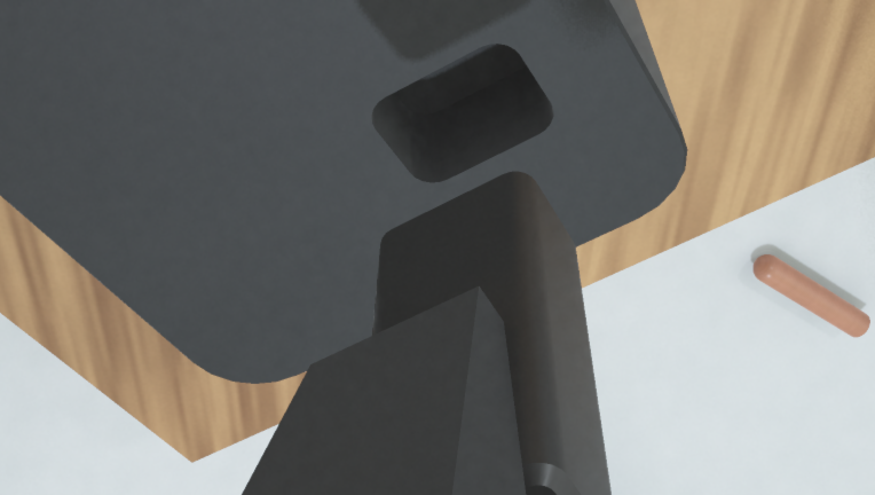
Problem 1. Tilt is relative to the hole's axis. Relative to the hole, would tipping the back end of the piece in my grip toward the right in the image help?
Yes
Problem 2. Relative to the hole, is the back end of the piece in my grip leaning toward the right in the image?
No
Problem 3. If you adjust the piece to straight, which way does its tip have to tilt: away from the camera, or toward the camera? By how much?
Toward the camera, 10.5 degrees
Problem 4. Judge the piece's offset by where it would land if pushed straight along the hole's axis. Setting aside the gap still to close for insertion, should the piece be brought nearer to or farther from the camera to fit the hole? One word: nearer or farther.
farther
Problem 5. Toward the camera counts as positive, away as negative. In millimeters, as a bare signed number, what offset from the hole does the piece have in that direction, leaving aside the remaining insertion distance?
3.9
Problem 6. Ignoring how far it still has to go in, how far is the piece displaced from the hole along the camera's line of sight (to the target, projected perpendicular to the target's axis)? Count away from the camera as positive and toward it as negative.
-3.9 mm
